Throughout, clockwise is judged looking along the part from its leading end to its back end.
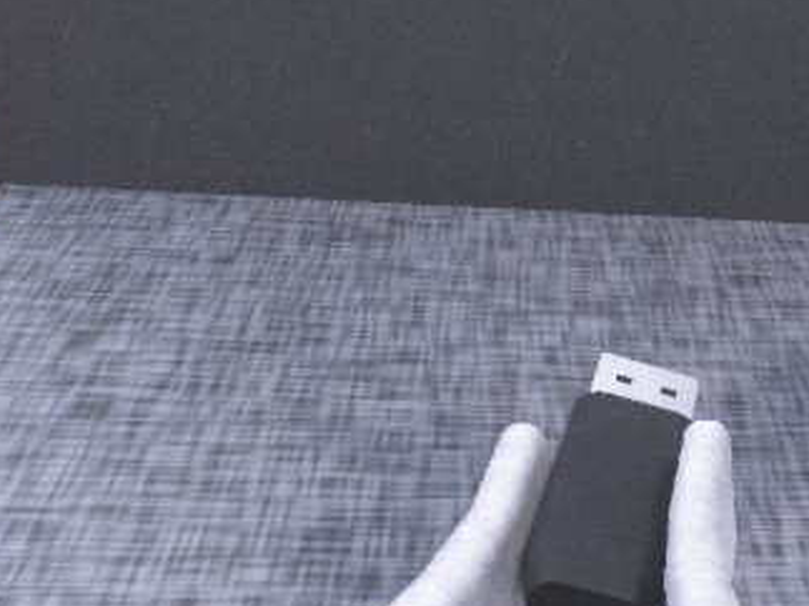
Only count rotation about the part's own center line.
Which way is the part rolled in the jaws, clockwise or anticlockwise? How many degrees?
19° anticlockwise
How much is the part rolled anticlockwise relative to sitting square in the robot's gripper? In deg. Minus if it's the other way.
19
